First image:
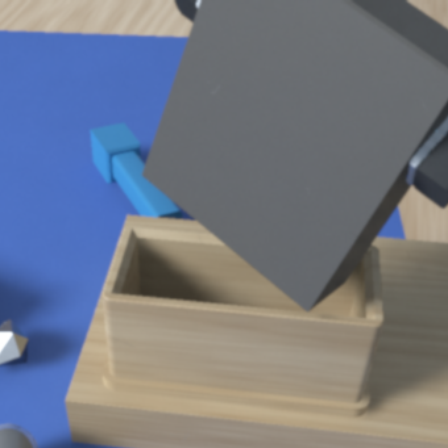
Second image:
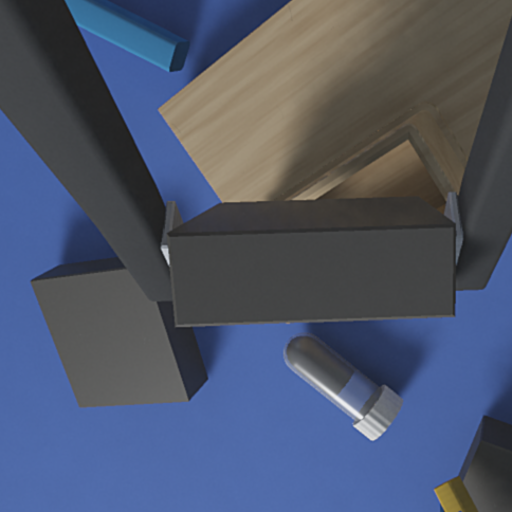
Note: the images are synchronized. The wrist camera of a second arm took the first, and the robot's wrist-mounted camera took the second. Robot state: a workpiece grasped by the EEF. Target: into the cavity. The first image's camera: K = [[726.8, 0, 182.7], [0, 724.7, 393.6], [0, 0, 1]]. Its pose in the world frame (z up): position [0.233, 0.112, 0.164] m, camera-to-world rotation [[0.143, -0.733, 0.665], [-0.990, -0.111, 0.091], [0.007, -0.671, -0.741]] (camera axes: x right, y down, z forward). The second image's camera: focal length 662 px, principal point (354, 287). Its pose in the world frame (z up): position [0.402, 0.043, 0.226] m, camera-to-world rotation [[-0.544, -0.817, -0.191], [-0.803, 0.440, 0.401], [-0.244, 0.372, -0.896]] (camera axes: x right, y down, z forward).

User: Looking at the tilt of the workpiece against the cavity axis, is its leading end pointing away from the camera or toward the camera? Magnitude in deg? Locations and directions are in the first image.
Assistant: Away, 1 degree

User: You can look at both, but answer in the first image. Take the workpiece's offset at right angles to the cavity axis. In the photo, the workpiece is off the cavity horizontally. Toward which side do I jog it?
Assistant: The right side

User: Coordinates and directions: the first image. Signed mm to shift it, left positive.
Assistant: -2 mm

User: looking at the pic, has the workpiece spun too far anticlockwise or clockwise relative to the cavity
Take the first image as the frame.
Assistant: clockwise

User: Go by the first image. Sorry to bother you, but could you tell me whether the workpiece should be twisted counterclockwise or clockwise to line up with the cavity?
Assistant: Counterclockwise

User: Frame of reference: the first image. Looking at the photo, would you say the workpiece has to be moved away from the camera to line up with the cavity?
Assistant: No

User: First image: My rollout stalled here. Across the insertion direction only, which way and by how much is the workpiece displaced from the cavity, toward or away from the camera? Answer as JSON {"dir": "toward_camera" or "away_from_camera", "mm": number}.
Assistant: {"dir": "away_from_camera", "mm": 4}

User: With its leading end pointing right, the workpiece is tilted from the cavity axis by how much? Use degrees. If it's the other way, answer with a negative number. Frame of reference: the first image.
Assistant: -18

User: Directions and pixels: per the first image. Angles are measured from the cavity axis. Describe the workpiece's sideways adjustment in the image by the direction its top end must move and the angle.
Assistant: Left, 18°
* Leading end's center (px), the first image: (242, 231)
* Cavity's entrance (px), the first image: (245, 270)
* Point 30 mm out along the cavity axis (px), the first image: (255, 163)
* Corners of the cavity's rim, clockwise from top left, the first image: (137, 231), (364, 252), (367, 313), (119, 289)
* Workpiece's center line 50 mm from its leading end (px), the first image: (338, 39)
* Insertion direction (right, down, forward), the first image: [-0.01, 0.67, 0.74]
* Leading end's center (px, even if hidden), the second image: (320, 232)
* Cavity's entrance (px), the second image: (342, 232)
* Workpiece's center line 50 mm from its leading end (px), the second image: (315, 266)
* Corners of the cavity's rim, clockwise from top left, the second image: (241, 246), (407, 140), (454, 216), (287, 311)
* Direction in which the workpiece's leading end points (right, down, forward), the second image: [-0.03, -0.22, 0.97]
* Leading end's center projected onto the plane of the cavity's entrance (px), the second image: (329, 223)
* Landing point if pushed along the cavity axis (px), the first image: (240, 259)

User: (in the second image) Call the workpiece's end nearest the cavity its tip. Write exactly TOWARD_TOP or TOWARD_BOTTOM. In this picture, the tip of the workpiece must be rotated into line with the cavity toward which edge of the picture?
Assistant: TOWARD_TOP

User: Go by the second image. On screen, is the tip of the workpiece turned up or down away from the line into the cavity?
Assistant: down

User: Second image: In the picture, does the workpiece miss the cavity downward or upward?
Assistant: It misses upward in the picture.

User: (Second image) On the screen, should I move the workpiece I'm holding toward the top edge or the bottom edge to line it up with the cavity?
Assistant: bottom
